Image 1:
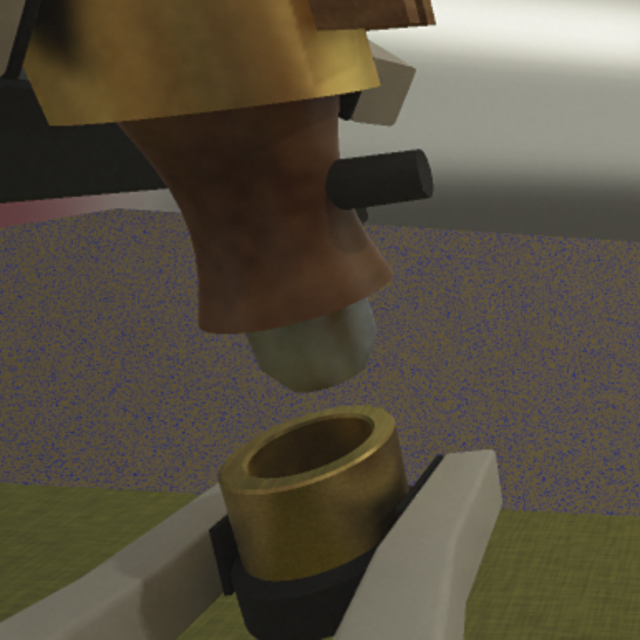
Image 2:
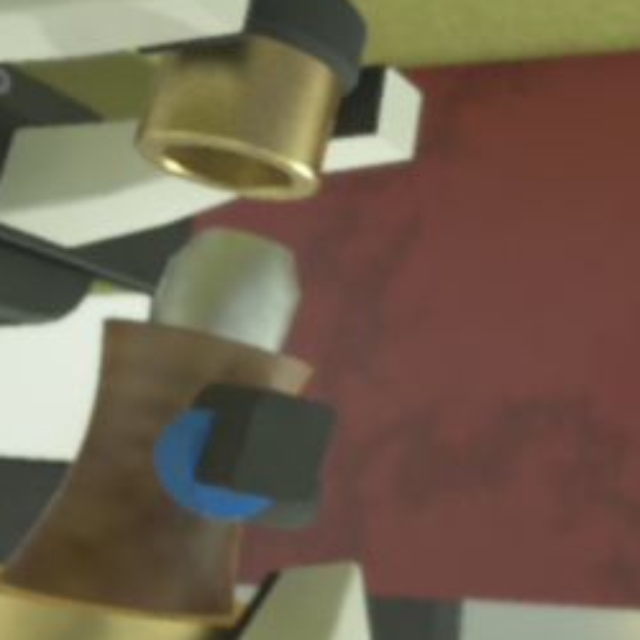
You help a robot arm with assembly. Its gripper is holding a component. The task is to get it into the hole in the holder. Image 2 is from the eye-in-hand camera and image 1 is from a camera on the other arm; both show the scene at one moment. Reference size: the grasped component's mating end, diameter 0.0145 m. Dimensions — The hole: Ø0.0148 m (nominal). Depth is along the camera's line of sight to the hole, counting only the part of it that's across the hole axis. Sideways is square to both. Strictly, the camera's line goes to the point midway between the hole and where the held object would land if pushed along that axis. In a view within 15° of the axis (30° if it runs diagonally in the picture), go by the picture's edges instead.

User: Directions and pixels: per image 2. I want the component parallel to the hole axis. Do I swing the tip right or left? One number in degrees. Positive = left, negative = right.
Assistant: 5
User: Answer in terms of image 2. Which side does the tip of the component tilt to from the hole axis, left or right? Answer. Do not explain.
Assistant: Right
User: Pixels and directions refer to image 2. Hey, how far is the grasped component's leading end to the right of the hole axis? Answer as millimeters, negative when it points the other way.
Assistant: 4.3
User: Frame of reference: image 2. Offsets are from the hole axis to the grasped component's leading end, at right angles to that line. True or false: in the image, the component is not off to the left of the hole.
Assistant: True
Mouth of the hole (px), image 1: (311, 442)
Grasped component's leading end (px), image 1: (329, 372)
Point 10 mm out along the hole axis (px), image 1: (296, 379)
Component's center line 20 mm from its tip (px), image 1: (285, 245)
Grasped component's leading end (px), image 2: (248, 243)
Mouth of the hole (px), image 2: (228, 170)
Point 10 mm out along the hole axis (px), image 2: (206, 248)
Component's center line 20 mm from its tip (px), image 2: (187, 410)
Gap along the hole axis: 8.7 mm
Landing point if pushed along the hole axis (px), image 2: (266, 175)
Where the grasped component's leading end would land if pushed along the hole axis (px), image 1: (341, 425)
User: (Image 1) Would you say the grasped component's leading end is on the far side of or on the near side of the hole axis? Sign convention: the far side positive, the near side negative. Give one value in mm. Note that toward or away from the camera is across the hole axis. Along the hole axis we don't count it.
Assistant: 2.3
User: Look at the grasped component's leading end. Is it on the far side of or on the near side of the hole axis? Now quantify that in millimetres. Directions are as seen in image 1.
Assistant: 2.3 mm to the far side
